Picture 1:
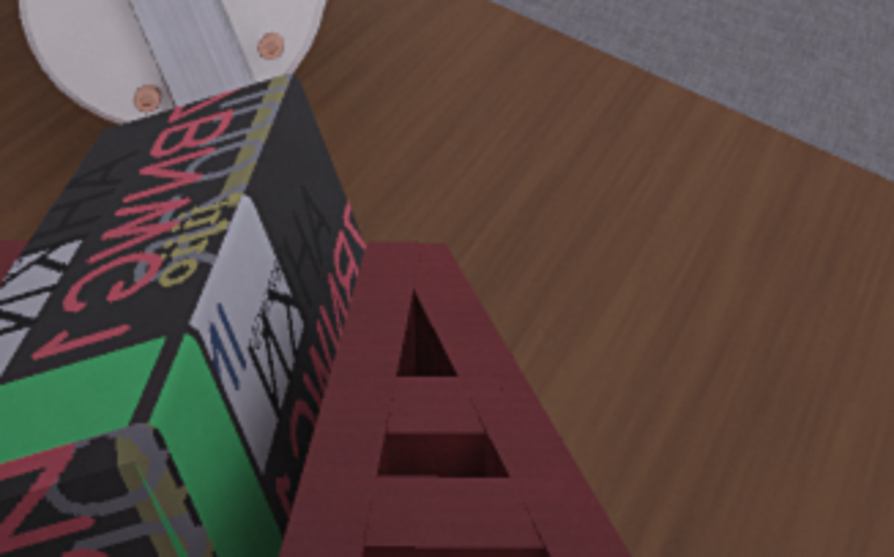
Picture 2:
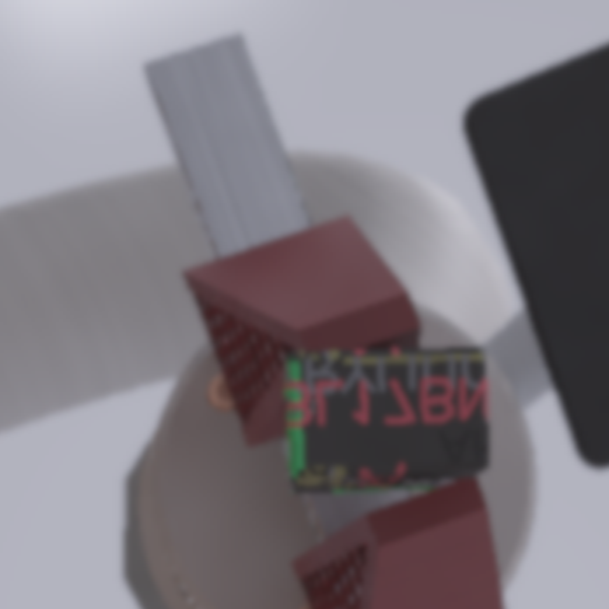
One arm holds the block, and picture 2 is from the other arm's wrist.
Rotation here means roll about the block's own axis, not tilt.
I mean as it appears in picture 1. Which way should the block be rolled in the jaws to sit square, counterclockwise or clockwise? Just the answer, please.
clockwise

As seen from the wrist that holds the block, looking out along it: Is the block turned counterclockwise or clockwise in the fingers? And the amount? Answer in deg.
18° counterclockwise

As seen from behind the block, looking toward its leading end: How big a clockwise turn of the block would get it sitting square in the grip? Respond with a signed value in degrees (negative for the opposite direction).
18
